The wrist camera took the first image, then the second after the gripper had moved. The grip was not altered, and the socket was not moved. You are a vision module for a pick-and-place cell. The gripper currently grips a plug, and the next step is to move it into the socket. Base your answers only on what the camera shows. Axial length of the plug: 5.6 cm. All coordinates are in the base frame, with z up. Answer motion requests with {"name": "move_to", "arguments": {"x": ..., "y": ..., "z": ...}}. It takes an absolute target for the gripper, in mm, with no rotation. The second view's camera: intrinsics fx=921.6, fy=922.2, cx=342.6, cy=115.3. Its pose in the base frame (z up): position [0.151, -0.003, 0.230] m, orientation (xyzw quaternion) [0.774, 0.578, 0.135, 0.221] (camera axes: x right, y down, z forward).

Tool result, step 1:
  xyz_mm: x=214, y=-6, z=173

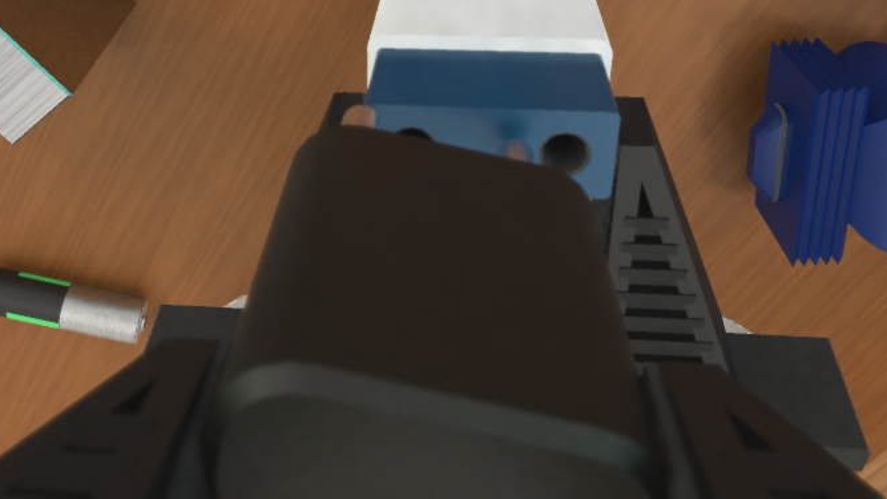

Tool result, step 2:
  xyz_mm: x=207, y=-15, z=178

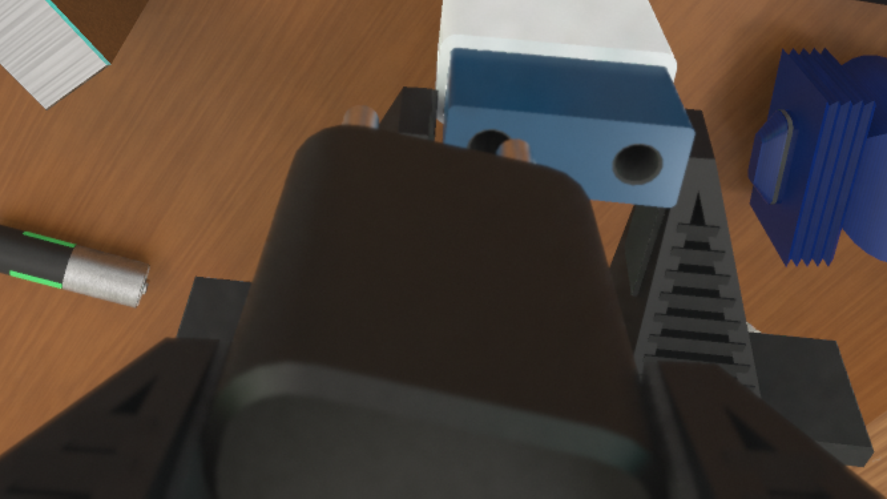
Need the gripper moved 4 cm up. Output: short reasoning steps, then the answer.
Now at x=207, y=-15, z=178
Move by x=0, y=0, z=40
x: 207 + 0 = 207
y: -15 + 0 = -15
z: 178 + 40 = 218
=> {"name": "move_to", "arguments": {"x": 207, "y": -15, "z": 218}}
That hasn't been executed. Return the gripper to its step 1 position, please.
{"name": "move_to", "arguments": {"x": 214, "y": -6, "z": 173}}
